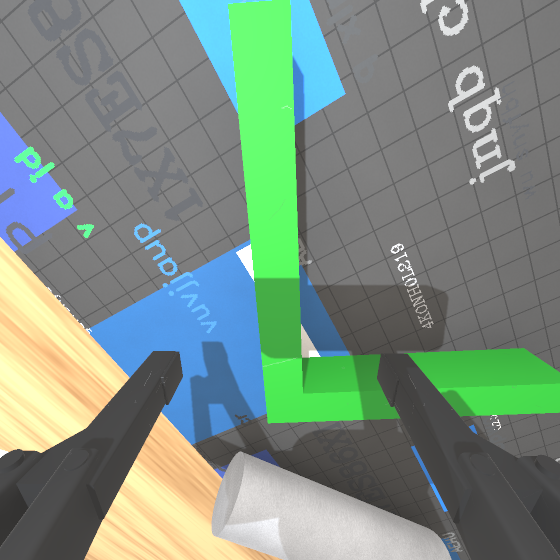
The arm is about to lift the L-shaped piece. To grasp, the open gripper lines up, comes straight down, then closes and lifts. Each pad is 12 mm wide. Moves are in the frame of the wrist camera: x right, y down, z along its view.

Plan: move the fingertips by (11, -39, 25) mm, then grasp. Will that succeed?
Yes.

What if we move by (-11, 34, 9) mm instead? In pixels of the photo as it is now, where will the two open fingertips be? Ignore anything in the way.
(163, 435) and (344, 437)

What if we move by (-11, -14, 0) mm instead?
(155, 329) and (352, 331)

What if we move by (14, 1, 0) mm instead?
(216, 367) and (413, 369)
